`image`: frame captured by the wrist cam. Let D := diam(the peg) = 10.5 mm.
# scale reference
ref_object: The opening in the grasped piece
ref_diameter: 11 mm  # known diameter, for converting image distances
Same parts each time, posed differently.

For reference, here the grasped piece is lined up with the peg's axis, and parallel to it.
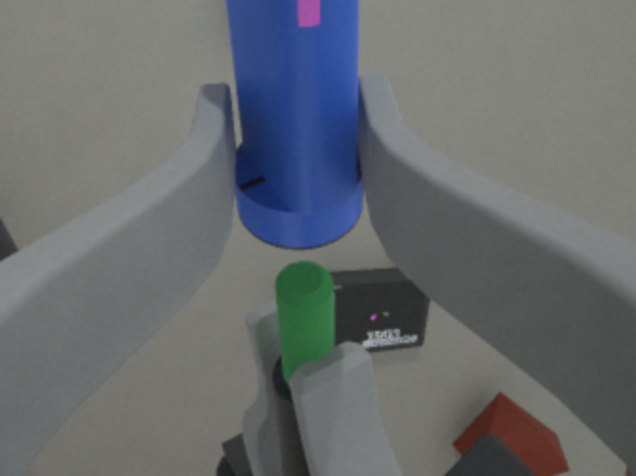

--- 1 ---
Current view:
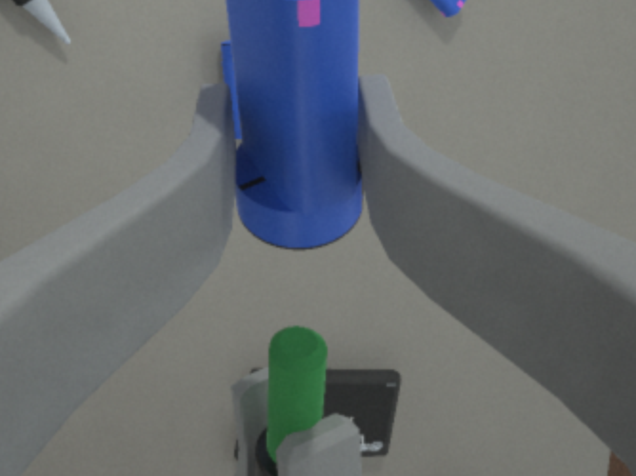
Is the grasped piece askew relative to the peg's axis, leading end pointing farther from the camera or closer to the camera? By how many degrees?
Farther, 8°
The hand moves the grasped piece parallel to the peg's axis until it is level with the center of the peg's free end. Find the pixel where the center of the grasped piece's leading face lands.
[293, 328]
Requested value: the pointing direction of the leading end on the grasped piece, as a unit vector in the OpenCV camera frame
[0.08, 0.78, 0.62]

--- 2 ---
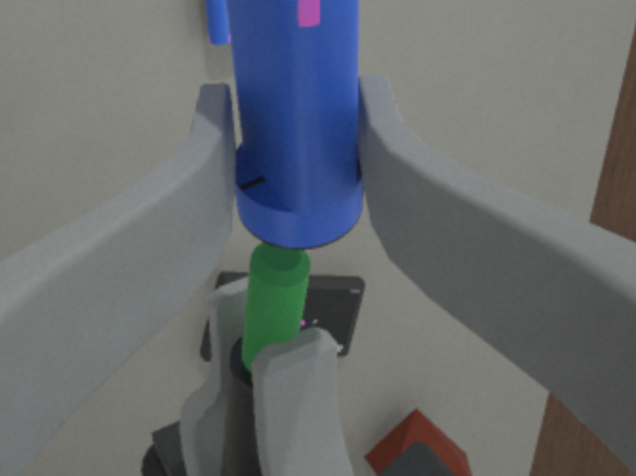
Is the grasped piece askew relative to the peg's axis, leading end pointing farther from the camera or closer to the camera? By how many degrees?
Farther, 2°
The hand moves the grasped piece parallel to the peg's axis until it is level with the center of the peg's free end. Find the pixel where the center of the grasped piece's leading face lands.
[292, 253]
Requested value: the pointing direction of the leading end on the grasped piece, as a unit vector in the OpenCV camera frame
[0.08, 0.78, 0.62]

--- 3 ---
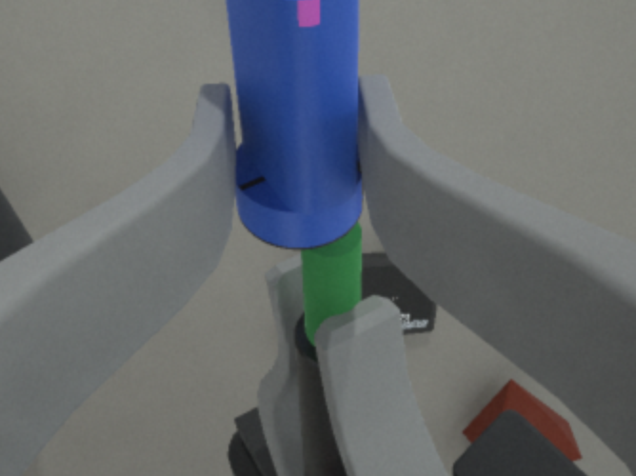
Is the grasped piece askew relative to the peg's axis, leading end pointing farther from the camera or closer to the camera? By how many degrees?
0°
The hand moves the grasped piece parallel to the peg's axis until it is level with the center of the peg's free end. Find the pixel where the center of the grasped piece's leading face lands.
[301, 230]
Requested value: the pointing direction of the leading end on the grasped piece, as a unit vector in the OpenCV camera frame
[0.08, 0.78, 0.62]

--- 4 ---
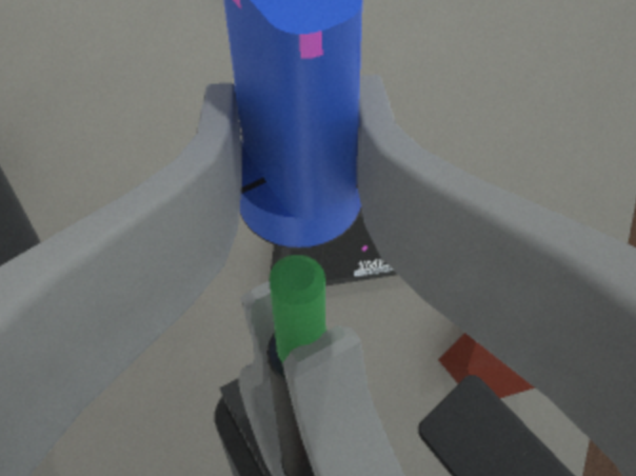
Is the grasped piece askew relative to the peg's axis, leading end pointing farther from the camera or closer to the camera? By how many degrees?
0°
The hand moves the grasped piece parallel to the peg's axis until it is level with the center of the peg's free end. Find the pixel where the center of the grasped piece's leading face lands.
[303, 271]
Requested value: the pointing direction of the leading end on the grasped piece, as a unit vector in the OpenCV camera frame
[0.09, 0.70, 0.71]

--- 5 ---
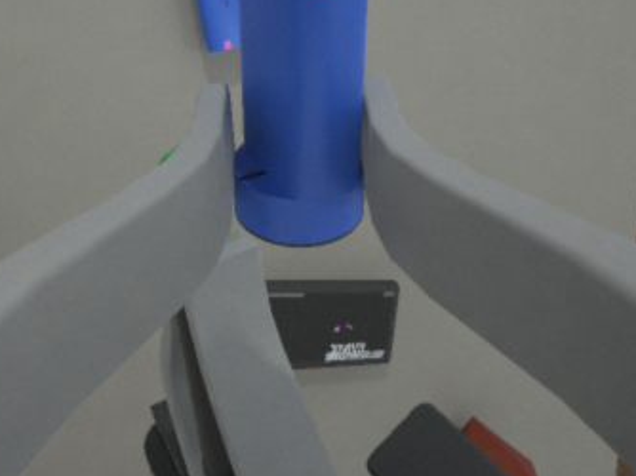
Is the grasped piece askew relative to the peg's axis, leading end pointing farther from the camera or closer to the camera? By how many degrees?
Closer, 6°
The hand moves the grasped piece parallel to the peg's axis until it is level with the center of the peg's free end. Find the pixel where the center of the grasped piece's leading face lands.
[299, 223]
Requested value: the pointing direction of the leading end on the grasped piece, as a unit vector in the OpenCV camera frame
[0.03, 0.89, 0.45]

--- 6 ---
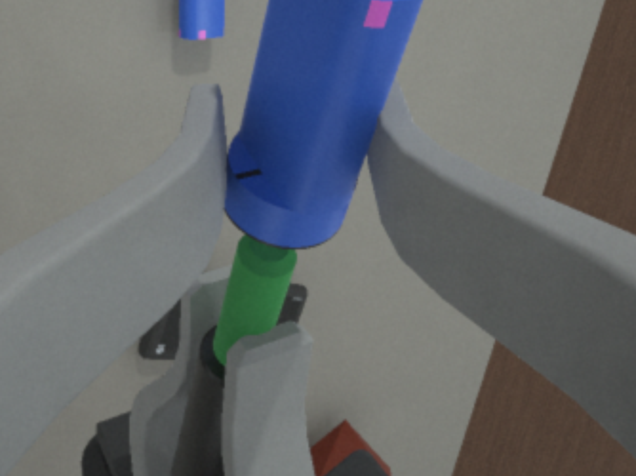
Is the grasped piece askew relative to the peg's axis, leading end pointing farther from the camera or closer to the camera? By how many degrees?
0°
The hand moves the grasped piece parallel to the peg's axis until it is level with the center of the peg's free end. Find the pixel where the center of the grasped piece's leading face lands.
[269, 245]
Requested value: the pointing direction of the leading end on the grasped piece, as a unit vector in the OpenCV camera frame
[-0.17, 0.78, 0.60]

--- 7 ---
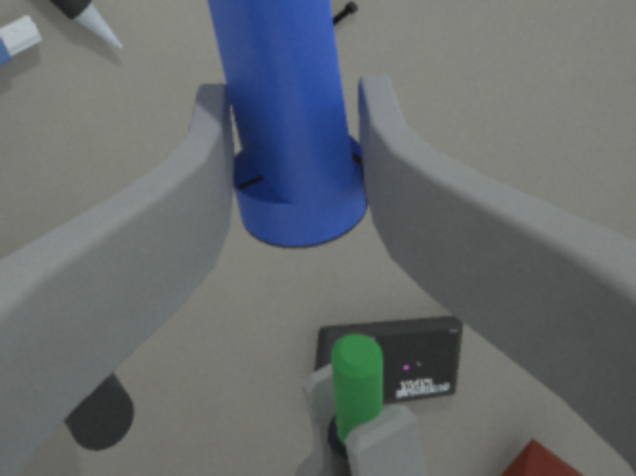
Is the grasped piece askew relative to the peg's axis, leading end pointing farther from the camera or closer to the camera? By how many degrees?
Closer, 6°
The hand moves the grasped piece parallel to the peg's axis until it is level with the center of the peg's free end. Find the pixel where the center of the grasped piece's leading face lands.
[321, 389]
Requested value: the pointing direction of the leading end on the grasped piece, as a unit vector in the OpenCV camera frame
[0.19, 0.86, 0.48]
